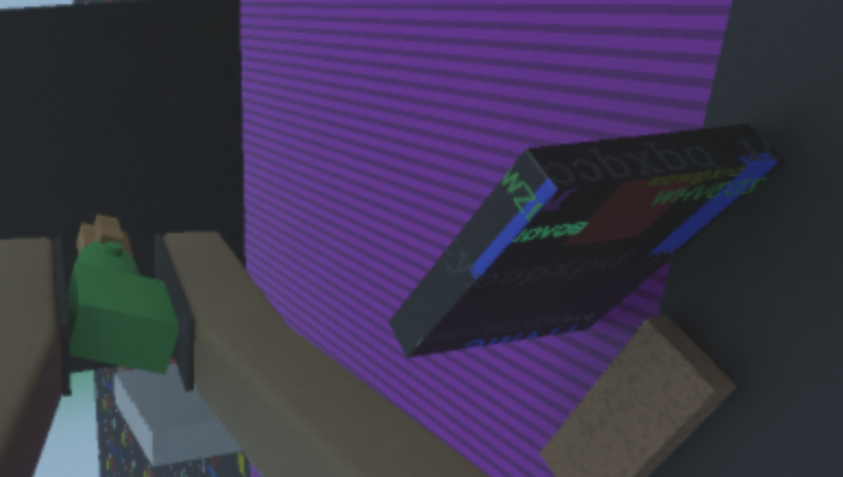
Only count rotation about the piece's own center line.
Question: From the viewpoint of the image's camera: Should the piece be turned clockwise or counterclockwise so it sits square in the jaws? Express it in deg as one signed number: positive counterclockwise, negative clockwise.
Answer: 15

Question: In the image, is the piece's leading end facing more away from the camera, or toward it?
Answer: away

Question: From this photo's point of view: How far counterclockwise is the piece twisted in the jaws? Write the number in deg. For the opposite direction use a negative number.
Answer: -15

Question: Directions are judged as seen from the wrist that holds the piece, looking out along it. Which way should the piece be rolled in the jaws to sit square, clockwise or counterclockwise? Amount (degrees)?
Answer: 15 deg counterclockwise
